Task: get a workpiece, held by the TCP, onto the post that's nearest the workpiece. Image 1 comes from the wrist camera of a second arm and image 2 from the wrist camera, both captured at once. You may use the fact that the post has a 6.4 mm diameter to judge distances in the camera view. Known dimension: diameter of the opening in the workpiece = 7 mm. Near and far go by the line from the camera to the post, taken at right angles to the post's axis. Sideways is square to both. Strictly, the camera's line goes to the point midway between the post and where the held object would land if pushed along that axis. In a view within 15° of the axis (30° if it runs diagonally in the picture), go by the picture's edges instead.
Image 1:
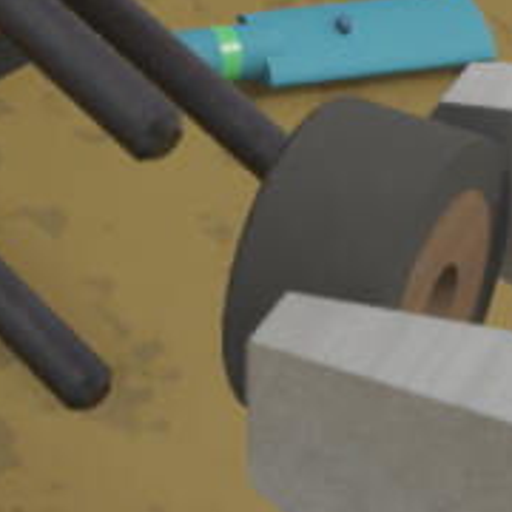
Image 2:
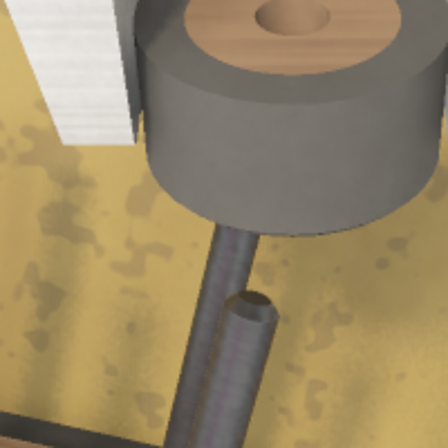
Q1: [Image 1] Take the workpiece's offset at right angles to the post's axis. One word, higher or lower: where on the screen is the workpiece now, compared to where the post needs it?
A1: higher
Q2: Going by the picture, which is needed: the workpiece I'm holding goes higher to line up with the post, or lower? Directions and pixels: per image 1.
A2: lower
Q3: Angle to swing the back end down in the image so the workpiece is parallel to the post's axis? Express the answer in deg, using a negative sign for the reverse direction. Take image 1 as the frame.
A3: +22
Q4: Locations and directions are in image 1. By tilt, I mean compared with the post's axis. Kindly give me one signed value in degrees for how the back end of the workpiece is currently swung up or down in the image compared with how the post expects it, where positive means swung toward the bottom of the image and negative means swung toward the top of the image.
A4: -22°
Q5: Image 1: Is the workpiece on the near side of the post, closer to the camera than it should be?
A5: Yes
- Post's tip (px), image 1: (168, 144)
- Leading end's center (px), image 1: (296, 250)
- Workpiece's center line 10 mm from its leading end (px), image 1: (401, 287)
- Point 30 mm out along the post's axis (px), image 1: (408, 363)
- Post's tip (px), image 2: (254, 297)
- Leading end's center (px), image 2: (292, 152)
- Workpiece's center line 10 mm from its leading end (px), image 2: (292, 54)
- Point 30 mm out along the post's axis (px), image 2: (333, 2)
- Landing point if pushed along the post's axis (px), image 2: (253, 300)
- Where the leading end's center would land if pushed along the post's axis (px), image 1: (171, 136)
